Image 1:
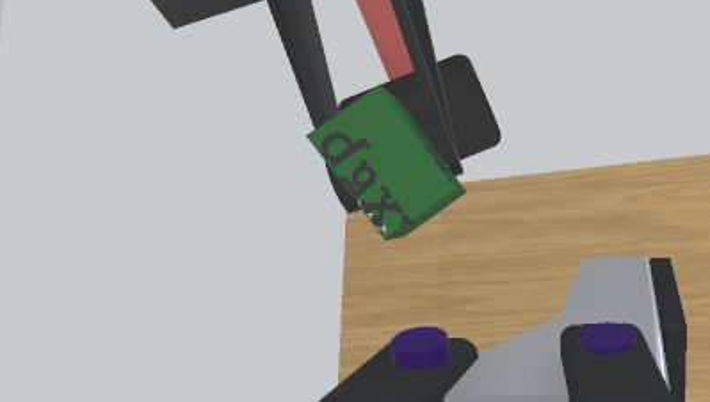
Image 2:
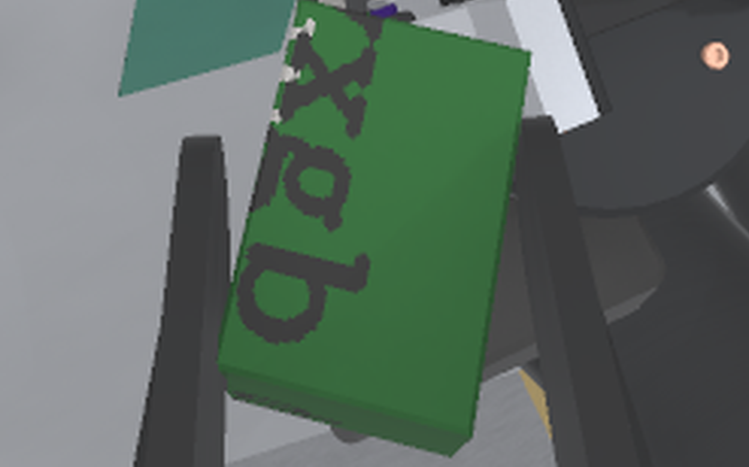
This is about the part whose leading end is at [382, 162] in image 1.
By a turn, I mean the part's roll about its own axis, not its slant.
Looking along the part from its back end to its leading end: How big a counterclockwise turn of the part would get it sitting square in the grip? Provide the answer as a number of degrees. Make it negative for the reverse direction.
+15.8

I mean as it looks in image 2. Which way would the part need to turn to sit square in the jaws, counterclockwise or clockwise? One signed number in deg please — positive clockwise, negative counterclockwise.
-15.8

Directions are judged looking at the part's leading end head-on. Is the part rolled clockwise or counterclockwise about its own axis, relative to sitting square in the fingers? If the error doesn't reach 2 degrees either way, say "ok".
Counterclockwise

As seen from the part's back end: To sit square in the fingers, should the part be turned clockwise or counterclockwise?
Counterclockwise
